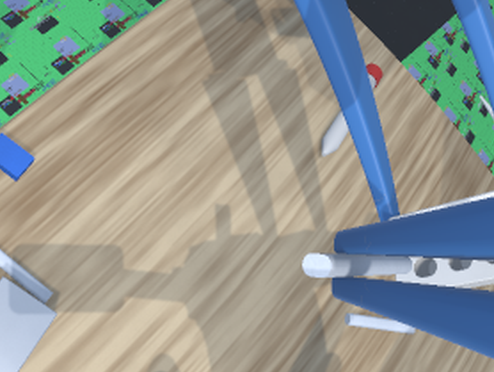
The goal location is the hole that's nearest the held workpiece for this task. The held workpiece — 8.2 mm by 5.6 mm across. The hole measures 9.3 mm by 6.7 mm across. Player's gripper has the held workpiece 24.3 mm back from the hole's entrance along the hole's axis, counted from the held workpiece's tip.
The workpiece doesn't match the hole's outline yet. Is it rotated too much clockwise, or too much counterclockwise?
It's rotated too much clockwise.

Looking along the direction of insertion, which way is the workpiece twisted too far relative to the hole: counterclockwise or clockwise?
clockwise

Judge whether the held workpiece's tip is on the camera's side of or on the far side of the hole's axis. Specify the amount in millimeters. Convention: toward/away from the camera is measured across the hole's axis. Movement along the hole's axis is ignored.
Camera's side, 0.3 mm

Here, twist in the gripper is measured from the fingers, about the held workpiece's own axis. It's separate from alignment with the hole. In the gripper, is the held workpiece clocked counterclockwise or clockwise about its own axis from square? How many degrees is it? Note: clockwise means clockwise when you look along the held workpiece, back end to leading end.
Clockwise, 3°

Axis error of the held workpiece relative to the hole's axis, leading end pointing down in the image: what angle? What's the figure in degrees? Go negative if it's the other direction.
-1

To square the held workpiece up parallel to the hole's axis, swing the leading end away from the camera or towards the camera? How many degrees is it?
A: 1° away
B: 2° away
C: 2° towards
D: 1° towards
C

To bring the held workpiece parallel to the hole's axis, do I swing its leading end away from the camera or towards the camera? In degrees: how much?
Towards, 2°
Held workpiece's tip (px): (401, 264)
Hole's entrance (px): (424, 267)
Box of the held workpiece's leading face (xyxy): [390, 255, 412, 273]
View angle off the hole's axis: 20°
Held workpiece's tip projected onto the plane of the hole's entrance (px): (425, 266)
